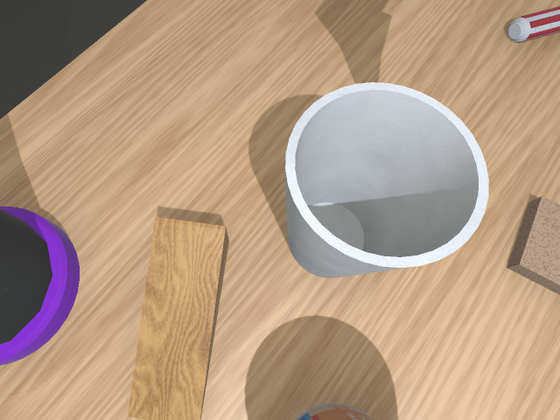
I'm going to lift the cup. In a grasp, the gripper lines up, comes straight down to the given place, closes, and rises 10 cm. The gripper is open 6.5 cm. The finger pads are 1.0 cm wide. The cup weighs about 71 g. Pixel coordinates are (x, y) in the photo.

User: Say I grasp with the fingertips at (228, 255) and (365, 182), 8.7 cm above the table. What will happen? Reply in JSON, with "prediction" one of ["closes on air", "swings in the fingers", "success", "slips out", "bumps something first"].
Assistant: {"prediction": "success"}
